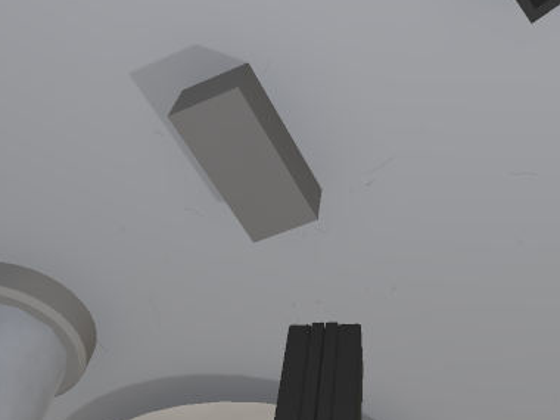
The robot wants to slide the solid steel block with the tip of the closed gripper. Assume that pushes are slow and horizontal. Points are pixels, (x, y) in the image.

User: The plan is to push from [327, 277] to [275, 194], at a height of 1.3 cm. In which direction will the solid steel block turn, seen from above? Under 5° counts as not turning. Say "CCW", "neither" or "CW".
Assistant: neither
